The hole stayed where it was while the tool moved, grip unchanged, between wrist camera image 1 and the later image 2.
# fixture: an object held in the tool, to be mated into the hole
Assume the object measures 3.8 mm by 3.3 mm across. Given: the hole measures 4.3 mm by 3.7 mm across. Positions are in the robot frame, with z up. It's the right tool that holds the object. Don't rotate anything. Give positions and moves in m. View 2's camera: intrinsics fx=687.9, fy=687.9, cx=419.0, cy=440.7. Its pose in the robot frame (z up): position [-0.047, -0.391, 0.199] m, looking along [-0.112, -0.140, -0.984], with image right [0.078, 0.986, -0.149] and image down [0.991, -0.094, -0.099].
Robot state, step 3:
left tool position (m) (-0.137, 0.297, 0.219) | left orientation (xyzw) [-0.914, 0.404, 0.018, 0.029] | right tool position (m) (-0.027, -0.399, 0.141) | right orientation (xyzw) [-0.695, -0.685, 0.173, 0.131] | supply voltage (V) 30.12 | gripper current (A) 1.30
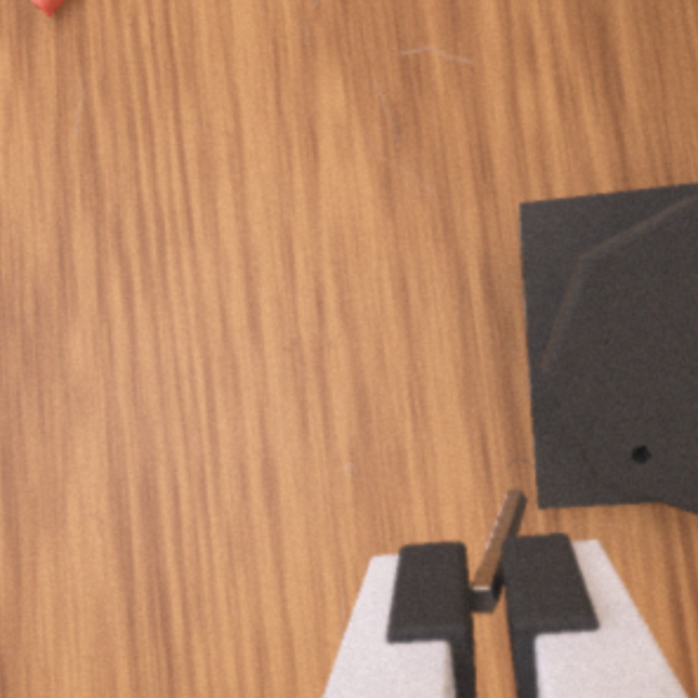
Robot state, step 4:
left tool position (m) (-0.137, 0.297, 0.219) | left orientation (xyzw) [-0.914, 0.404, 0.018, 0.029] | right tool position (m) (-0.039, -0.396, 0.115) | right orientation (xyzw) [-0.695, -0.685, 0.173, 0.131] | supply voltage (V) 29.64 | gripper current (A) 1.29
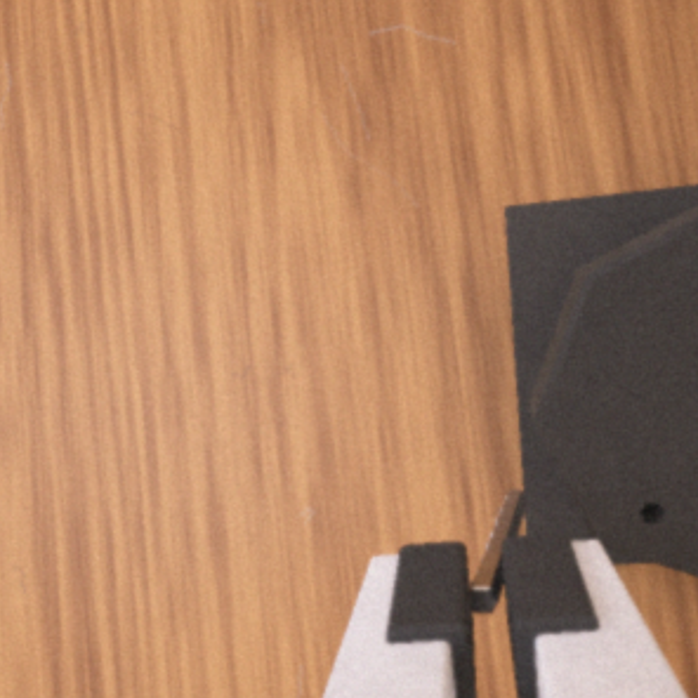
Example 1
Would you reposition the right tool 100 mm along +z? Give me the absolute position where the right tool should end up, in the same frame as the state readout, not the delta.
(-0.039, -0.396, 0.215)
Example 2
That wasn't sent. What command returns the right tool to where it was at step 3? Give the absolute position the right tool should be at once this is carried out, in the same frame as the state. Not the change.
(-0.027, -0.399, 0.141)
